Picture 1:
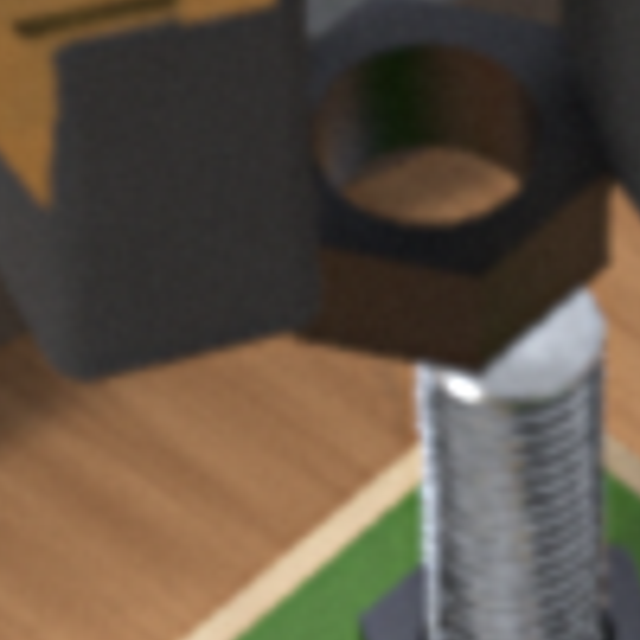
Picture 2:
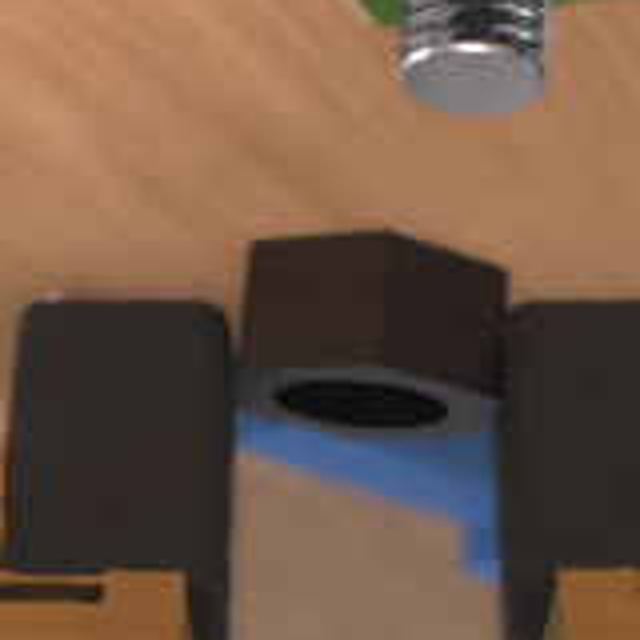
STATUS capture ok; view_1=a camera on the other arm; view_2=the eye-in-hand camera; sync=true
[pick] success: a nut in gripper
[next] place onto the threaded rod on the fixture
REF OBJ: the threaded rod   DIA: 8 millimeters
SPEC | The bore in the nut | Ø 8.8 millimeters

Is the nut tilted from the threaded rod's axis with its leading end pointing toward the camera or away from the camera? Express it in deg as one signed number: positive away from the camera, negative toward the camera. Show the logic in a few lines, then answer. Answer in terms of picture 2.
Leading end at (372, 275)
10 mm back along its center line: (355, 468)
If it were straight, that would be at (354, 465)
The difference has a component of 2.6 px away from the camera
At about 5.51 px/mm, that's 2.6 / 5.51 = 0.5 mm
Its back end leans asin(0.5 / 10) = 3° that way, so its leading end points toward the camera
=> -3
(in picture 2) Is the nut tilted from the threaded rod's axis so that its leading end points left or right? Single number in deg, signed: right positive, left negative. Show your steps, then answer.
Leading end at (372, 275)
10 mm back along its center line: (355, 468)
If it were straight, that would be at (354, 465)
The difference has a component of 0.6 px right
At about 20.5 px/mm, that's 0.6 / 20.5 = 0.0 mm
Its back end leans asin(0.0 / 10) = 0° that way
=> 0
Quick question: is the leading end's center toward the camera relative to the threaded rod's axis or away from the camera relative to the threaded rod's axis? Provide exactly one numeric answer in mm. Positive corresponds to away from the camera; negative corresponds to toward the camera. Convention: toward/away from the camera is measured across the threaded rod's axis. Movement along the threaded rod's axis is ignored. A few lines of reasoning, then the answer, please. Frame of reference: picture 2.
Picture 2: leading end at (372, 275), threaded rod at (471, 83)
Picture 1: leading end at (428, 236), threaded rod at (511, 327)
Let g be the gap along the axis, d the offset away from picture 2's camera, and s the offset to the right in picture 2
s ≈ -4.2 mm
In picture 2 it looks 10.0 mm out along the axis: 0.88 g + 0.47 d + 0.01 s = 10.0
In picture 1 it looks 3.7 mm out along the axis: 0.62 g - 0.73 d + 0.28 s = 3.7
Solving: g = 10.3 mm, d = 2.1 mm
=> 2.1
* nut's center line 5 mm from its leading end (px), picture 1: (427, 159)
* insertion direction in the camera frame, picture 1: [-0.06, 0.67, 0.74]
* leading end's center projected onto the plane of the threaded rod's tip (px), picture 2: (389, 95)
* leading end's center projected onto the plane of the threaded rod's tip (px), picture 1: (434, 394)
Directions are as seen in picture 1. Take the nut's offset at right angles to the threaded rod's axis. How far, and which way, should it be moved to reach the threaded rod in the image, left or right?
3.3 mm right
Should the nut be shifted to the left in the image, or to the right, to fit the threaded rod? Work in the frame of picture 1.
It should be shifted to the right.
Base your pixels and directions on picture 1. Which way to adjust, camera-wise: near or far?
Far.
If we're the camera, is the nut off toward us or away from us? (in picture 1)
toward us
